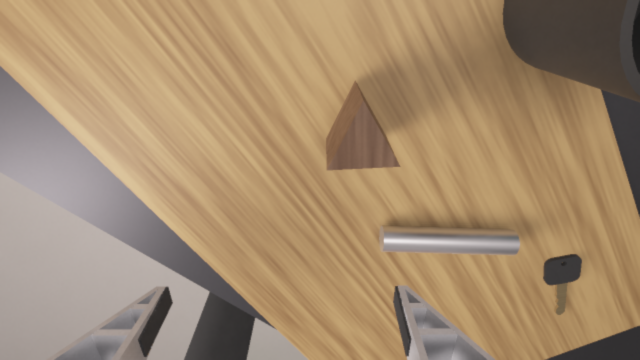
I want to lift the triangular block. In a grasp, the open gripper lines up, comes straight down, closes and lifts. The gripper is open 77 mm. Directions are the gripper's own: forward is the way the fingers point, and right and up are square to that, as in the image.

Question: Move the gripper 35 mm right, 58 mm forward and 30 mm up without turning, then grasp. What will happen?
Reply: The fingers miss it, and close on air.

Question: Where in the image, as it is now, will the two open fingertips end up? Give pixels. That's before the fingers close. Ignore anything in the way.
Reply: (282, 149) and (453, 148)

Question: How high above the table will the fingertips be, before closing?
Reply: 48 mm

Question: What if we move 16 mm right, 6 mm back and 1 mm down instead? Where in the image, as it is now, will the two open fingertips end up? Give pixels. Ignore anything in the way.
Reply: (212, 309) and (445, 308)

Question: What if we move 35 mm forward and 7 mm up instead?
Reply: (198, 221) and (380, 221)

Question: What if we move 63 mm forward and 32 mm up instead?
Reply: (208, 142) and (375, 141)
